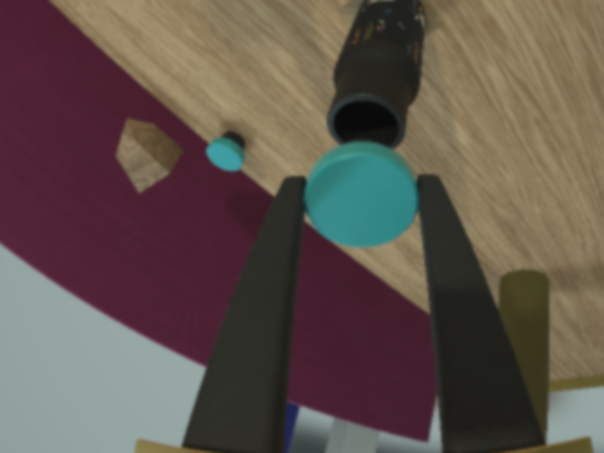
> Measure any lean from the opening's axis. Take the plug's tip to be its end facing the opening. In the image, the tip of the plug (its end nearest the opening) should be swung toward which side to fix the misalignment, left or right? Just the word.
right

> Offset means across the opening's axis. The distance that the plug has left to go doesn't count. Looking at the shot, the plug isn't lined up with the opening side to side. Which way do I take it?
Left

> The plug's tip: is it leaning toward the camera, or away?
away

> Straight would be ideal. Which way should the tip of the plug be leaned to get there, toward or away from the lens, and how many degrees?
Toward the lens, 17°
